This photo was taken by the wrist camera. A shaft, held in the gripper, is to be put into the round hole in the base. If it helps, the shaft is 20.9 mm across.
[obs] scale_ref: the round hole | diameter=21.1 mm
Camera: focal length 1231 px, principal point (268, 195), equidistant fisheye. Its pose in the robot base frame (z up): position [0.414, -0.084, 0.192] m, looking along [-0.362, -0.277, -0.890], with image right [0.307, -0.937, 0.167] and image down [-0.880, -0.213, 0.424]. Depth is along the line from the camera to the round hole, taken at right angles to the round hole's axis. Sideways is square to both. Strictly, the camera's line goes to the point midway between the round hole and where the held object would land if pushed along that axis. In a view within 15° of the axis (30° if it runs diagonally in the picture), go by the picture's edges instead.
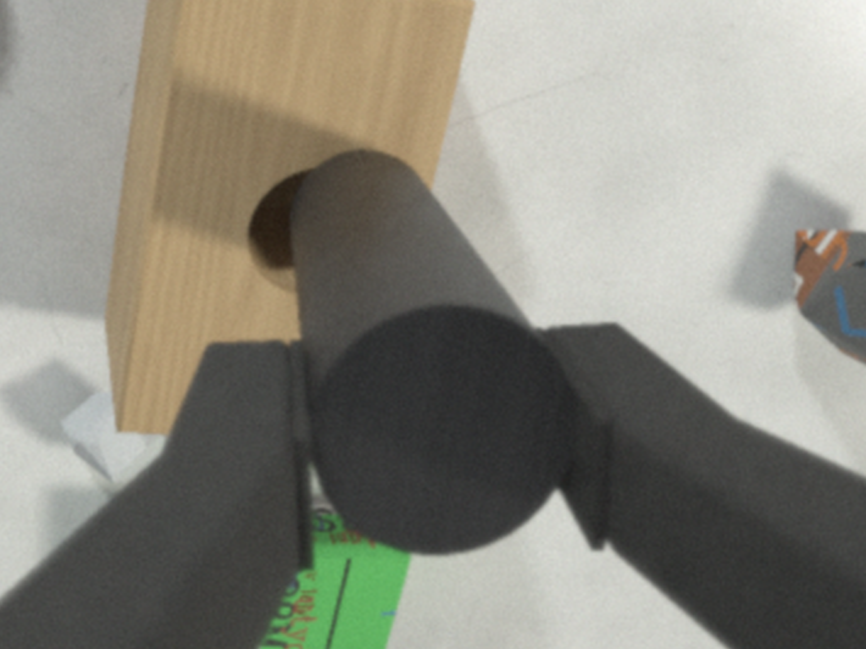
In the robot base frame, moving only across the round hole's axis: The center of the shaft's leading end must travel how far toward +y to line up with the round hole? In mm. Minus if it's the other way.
4

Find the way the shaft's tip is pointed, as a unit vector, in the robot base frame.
[-0.21, -0.24, -0.95]

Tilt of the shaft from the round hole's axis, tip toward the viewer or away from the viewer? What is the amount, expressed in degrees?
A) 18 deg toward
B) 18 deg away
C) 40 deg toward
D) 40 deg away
B

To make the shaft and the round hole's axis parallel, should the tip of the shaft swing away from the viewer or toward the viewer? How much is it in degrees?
toward, 18 deg

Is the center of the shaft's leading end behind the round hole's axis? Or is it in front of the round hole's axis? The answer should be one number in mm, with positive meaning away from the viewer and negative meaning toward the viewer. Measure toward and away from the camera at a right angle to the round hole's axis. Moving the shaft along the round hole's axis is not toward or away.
0

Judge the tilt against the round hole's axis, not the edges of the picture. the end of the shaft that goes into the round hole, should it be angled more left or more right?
left

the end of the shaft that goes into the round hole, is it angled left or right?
right

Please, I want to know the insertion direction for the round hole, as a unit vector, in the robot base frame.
[0.00, 0.00, -1.00]

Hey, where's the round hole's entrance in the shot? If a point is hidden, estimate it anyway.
(318, 233)

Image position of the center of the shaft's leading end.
(362, 221)

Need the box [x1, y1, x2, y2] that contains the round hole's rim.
[247, 167, 388, 295]

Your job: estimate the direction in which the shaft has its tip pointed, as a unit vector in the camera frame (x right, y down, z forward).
[0.00, -0.17, 0.99]

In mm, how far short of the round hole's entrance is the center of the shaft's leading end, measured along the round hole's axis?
3 mm

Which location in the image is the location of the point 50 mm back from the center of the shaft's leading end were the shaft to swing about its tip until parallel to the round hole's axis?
(468, 423)

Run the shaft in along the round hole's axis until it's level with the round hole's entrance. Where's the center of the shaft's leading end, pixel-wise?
(357, 211)

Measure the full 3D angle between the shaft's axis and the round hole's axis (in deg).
18 deg
